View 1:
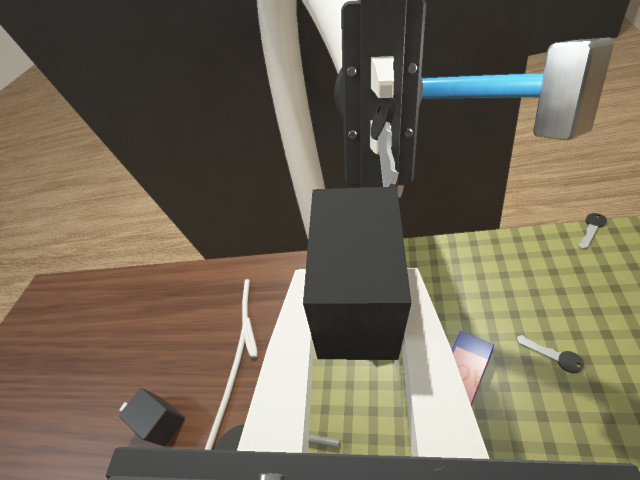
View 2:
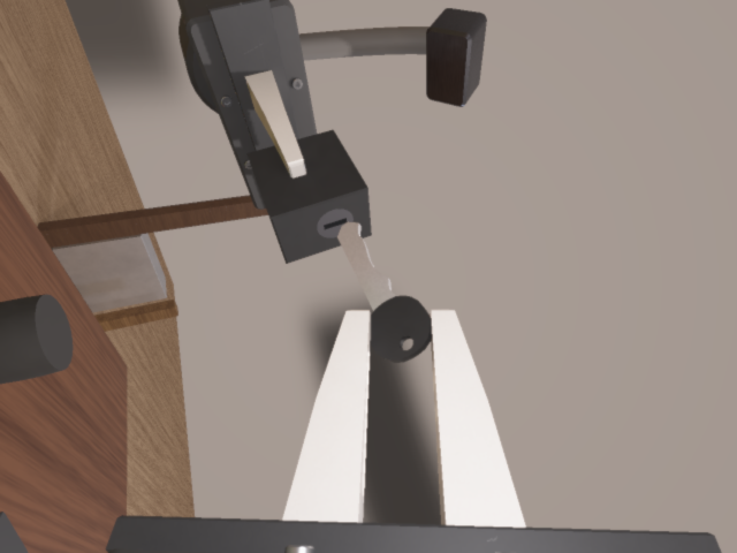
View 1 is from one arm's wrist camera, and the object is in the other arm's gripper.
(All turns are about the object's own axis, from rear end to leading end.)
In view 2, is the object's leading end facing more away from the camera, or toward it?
away
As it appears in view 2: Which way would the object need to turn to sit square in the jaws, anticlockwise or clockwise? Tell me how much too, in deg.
clockwise, 22 deg
